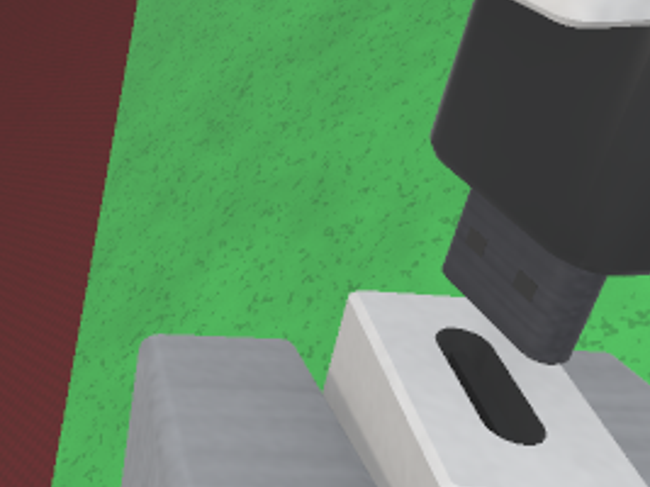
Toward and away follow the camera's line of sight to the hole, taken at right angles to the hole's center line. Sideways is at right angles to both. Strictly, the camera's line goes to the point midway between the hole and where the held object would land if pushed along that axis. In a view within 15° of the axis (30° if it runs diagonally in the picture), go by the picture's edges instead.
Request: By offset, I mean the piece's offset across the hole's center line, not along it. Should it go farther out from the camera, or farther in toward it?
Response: Farther in toward the camera, 3.1 mm.
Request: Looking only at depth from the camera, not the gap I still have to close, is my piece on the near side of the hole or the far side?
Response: It's on the far side.
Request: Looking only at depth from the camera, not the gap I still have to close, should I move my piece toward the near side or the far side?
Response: Toward the near side.
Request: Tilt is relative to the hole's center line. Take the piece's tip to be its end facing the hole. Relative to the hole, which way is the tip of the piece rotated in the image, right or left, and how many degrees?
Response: Left, 1.8 degrees
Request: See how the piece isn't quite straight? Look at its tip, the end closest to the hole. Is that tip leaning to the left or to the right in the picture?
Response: Left
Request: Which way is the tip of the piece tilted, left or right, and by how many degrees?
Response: Left, 1.8 degrees
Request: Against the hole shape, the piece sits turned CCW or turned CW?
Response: CCW
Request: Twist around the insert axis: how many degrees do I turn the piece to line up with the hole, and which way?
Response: 14.9°, clockwise
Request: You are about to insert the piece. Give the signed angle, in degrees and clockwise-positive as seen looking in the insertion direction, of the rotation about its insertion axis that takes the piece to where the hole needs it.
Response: +14.9°
